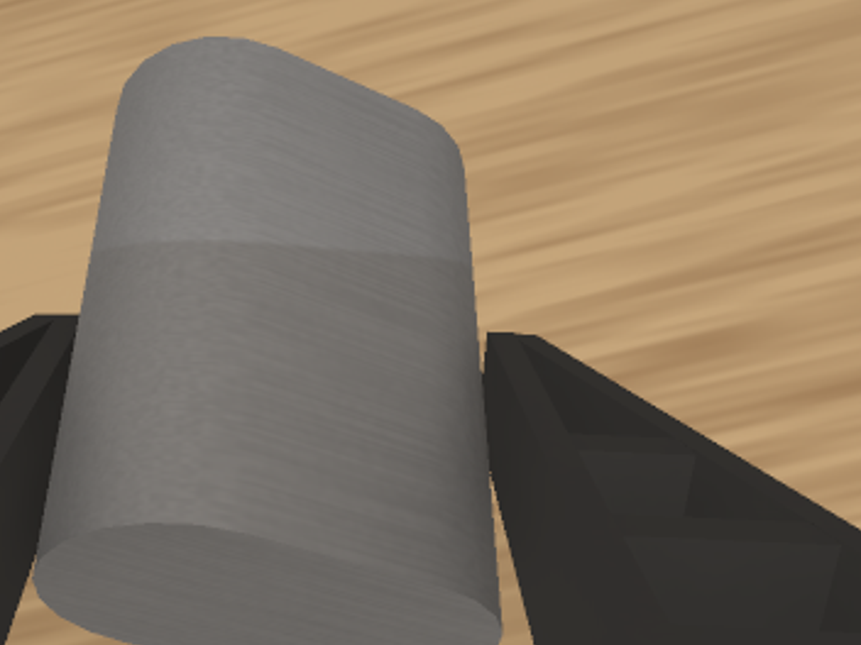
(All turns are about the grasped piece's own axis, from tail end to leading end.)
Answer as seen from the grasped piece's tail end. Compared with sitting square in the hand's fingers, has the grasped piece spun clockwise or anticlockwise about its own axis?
clockwise

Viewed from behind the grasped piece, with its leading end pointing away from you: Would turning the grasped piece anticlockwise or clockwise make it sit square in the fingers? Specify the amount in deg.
anticlockwise, 27 deg

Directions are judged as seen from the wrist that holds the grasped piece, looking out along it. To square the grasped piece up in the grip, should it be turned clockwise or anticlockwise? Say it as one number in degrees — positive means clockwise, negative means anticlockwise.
-27

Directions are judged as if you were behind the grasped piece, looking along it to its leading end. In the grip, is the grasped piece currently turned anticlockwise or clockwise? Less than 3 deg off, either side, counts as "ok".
clockwise
